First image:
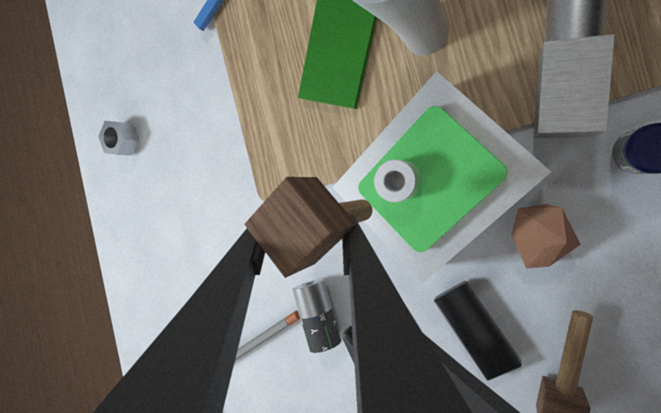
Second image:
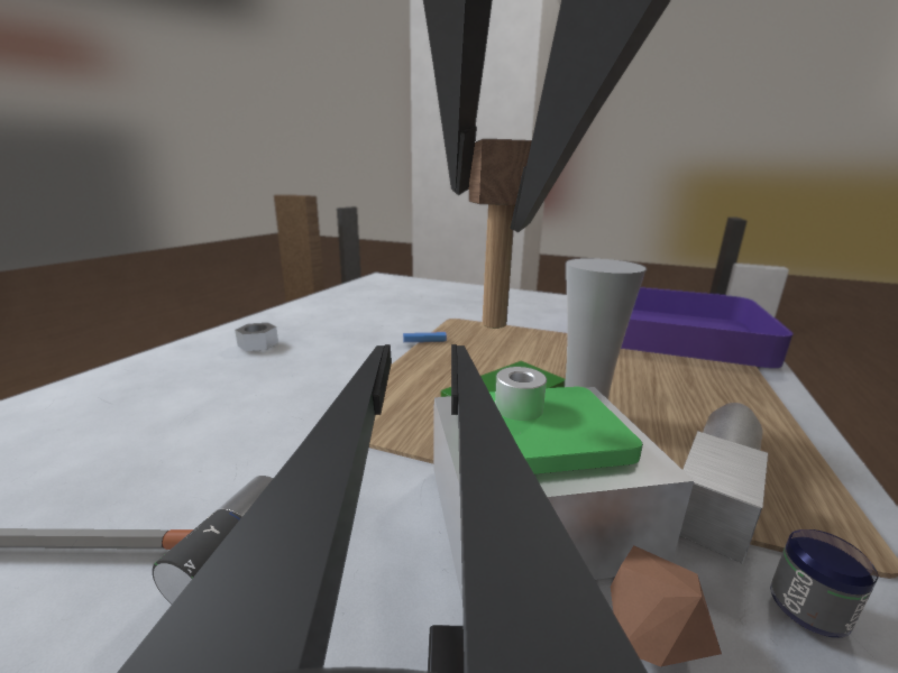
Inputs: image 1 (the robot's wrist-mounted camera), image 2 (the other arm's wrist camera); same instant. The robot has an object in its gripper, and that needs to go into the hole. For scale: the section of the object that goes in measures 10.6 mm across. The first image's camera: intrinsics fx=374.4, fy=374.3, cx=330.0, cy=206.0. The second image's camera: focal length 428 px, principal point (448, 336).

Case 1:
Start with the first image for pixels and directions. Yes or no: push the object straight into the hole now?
No. Move the object 11.6 mm toward the top of the picture and 10.9 mm toward the viewer. Then slide it straight in.
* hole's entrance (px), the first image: (394, 181)
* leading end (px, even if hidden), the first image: (362, 210)
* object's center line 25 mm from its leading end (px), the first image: (342, 214)
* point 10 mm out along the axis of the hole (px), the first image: (389, 181)
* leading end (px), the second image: (494, 325)
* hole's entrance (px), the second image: (521, 376)
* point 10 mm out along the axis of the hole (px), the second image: (523, 356)
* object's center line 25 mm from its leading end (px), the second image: (497, 266)
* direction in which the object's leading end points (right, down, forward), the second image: [-0.02, 0.94, 0.34]
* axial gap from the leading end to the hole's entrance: 27.1 mm
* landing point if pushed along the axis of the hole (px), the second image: (490, 381)
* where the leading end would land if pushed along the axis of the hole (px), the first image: (379, 205)
